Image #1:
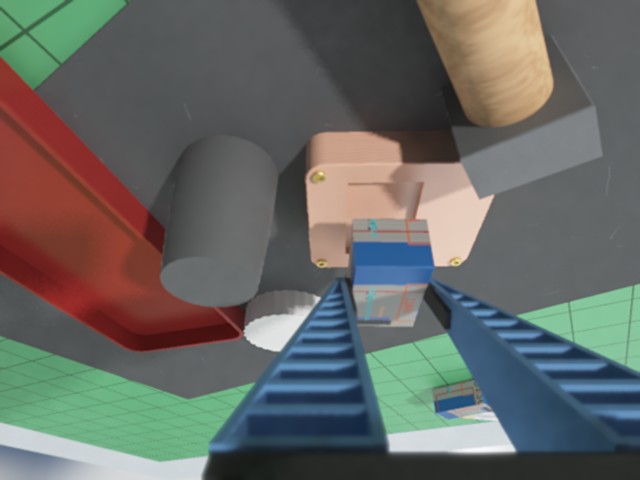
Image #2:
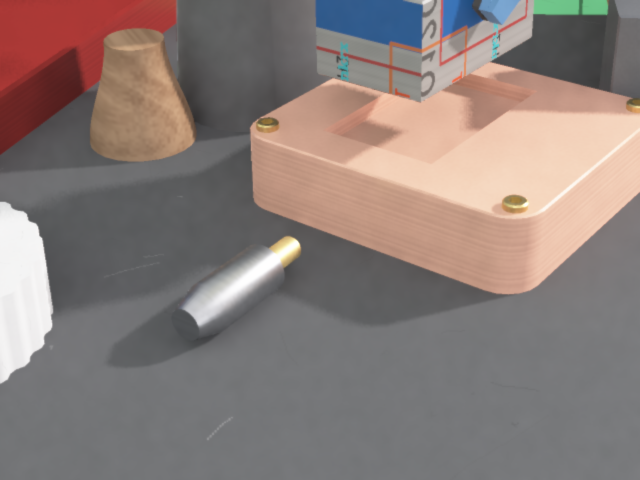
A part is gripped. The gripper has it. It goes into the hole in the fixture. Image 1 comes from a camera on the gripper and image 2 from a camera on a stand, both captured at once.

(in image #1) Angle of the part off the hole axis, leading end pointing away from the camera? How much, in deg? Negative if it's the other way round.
+0.1
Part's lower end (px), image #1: [382, 253]

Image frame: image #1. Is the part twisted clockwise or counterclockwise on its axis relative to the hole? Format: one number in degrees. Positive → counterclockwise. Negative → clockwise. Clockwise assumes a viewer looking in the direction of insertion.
-1.3
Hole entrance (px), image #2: [433, 110]
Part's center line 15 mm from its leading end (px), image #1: [385, 282]
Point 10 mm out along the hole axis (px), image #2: [434, 72]
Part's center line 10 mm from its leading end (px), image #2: [428, 16]
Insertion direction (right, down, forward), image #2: [0.02, 0.86, 0.51]
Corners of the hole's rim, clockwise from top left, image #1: [348, 183], [424, 181], [407, 253], [345, 254]
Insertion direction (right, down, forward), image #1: [0.00, -0.80, 0.60]

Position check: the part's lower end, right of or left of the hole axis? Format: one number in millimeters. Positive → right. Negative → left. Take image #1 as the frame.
-0.7

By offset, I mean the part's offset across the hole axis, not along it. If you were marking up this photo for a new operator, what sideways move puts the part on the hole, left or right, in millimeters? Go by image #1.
Right, 0.7 mm
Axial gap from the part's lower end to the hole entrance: 15.3 mm
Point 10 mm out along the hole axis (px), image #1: [382, 239]
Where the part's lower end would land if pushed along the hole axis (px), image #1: [379, 226]
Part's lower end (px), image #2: [427, 56]
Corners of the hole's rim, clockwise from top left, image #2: [323, 130], [434, 64], [537, 91], [431, 164]
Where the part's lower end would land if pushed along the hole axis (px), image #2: [425, 114]

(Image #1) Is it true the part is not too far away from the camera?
No

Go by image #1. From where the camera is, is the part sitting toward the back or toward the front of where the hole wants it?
back

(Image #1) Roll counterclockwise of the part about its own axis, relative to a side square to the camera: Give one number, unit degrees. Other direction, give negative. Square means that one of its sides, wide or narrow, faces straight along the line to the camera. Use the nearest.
-9.3
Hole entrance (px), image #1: [380, 221]

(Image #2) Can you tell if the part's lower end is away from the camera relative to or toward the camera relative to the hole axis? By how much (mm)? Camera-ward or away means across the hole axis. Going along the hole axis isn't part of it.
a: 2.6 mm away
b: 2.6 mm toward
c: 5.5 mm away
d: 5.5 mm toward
b

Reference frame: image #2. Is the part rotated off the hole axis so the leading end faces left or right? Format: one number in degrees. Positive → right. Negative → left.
+0.6
